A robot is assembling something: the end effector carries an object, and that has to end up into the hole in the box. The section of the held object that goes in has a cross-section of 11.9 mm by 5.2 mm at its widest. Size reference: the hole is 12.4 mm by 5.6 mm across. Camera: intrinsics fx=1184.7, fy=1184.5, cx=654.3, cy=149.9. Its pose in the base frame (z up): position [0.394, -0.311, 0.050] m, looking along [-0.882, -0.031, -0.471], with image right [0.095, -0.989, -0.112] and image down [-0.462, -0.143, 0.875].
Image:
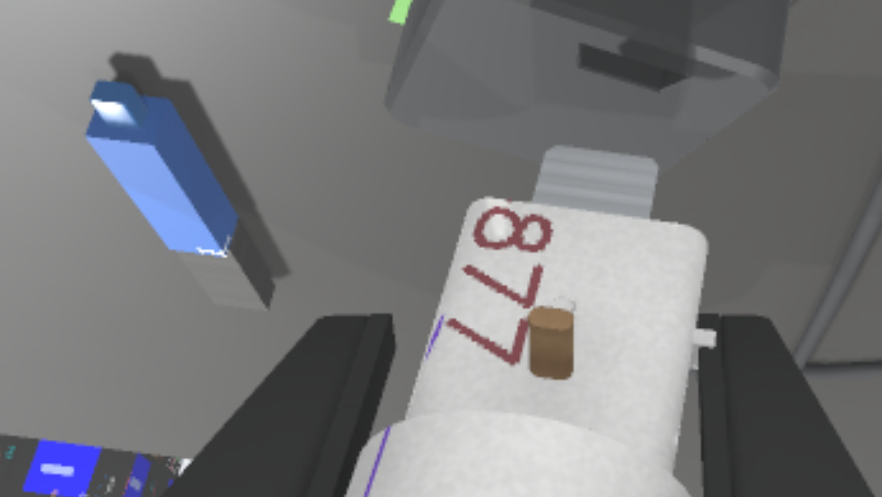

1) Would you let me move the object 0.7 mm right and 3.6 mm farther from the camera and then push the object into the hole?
Not yet. That move goes the wrong way. Tilt the object's back end 24° farther from the camera, pivoting on its leading end. Twist it 21° clockwise, as seen from its back end. Move the object 0.7 mm right and 3.6 mm closer to the camera. Then guide it straight in.
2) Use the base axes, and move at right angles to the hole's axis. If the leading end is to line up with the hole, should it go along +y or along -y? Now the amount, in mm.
-y, 0.8 mm
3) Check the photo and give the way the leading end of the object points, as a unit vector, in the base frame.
[-0.28, -0.05, -0.96]
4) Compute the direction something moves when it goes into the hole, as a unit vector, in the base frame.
[0.13, -0.04, -0.99]
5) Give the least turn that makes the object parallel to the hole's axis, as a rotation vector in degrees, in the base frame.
[1, -24, 1]
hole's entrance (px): (628, 70)
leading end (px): (603, 166)
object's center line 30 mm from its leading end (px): (549, 406)
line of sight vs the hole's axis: 66°
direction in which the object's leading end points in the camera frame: [0.13, -0.70, 0.70]
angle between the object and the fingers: 18°
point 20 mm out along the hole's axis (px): (594, 249)
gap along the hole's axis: 9.8 mm
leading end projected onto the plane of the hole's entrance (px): (619, 82)
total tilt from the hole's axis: 24°
